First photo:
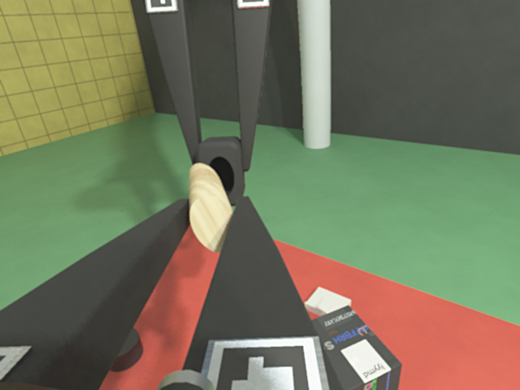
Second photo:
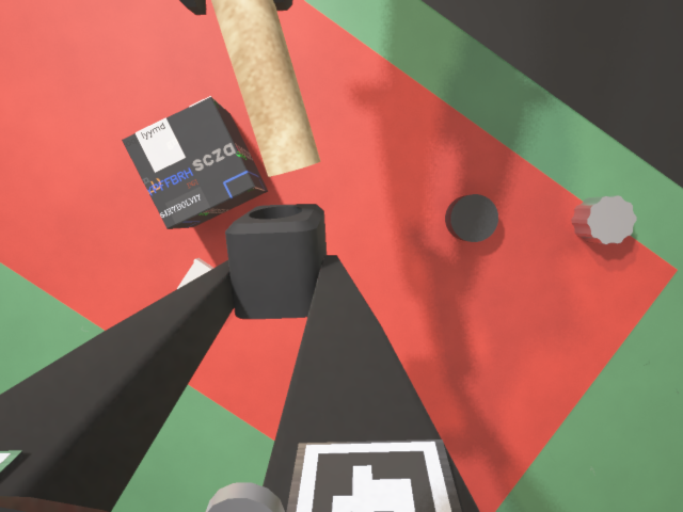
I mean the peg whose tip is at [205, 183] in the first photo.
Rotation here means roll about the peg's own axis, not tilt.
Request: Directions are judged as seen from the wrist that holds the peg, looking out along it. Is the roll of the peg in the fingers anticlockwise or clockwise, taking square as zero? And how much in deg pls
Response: anticlockwise, 23°
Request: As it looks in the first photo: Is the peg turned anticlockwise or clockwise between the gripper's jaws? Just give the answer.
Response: anticlockwise
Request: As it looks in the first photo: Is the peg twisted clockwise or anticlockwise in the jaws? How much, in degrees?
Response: anticlockwise, 23°
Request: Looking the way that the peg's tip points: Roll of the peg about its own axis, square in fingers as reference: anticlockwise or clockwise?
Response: anticlockwise
